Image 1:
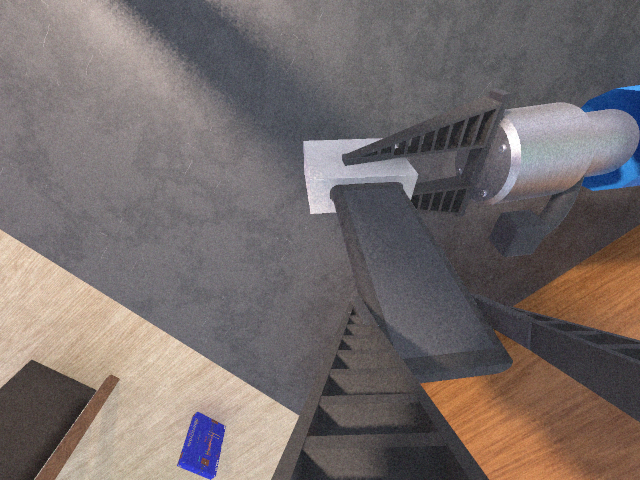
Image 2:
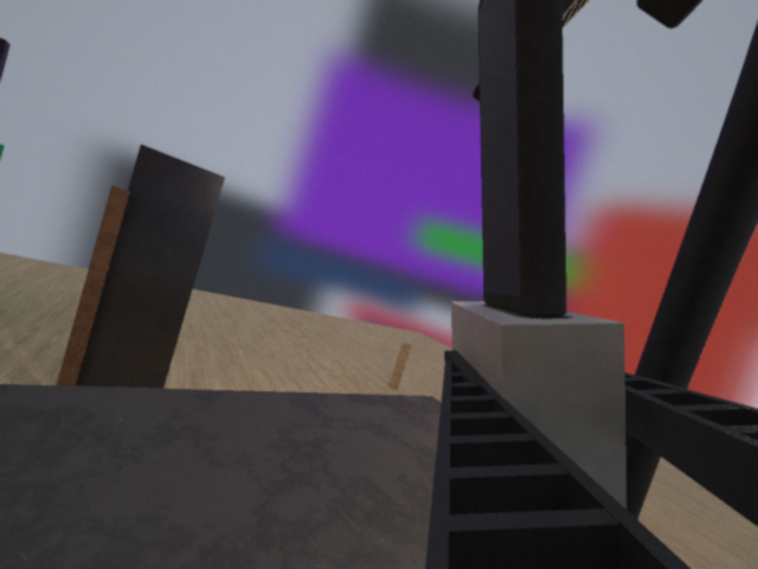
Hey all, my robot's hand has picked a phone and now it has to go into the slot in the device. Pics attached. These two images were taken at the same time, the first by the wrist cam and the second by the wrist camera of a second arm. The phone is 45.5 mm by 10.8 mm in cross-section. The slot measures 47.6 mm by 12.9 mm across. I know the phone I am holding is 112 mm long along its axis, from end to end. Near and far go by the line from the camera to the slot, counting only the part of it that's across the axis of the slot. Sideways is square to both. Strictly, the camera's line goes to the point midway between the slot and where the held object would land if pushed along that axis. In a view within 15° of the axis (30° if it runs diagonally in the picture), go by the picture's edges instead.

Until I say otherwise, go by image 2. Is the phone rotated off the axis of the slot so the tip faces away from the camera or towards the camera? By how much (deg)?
0°
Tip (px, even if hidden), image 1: (367, 192)
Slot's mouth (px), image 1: (366, 192)
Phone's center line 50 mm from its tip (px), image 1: (391, 246)
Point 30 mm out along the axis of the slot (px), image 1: (379, 221)
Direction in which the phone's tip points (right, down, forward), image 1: [-0.12, -0.68, 0.72]
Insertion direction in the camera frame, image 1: [-0.12, -0.68, 0.73]
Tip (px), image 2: (516, 309)
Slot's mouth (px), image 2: (516, 309)
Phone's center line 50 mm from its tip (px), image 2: (514, 150)
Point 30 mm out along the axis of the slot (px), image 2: (515, 214)
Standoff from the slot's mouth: 0.2 mm
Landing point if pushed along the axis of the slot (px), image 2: (516, 309)
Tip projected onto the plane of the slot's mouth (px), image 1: (367, 192)
